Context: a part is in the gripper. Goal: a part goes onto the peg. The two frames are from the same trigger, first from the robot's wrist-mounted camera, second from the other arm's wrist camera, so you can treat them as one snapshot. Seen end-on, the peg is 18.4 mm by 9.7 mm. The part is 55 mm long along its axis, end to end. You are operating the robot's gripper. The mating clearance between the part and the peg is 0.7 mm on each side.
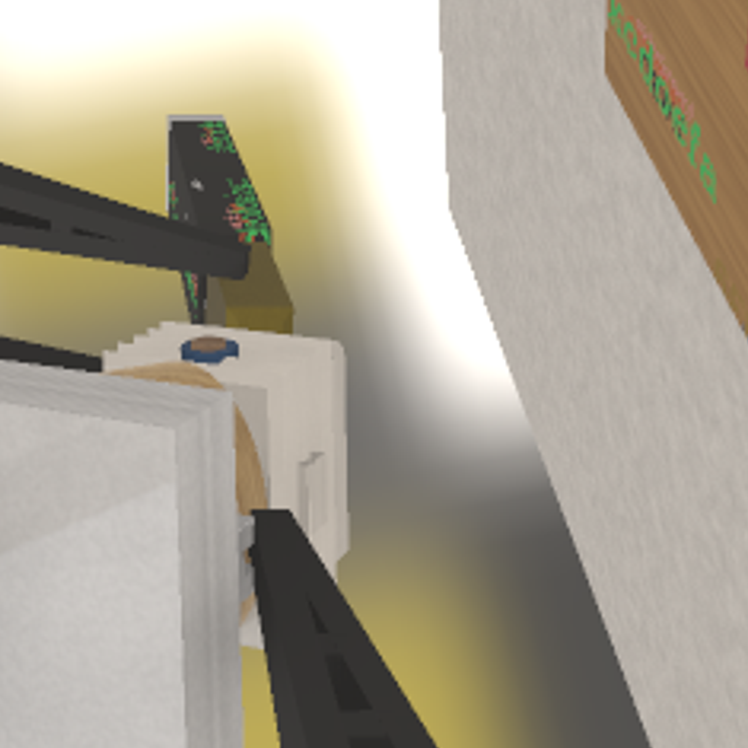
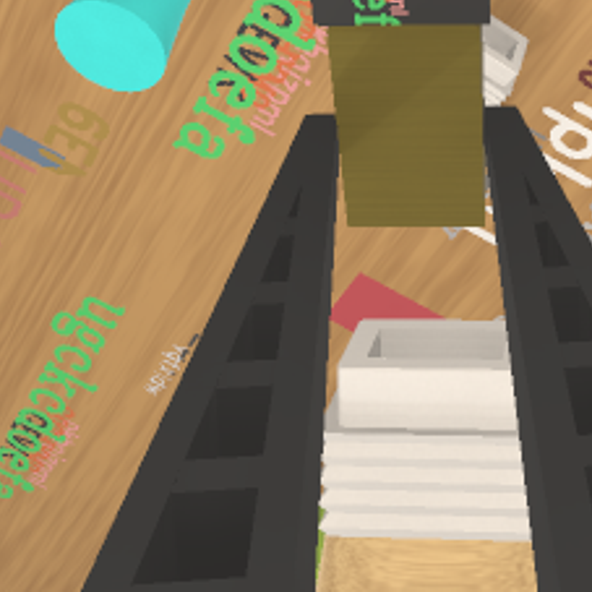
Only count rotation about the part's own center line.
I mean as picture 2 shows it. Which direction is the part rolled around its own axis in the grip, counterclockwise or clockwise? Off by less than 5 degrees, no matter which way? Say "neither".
neither
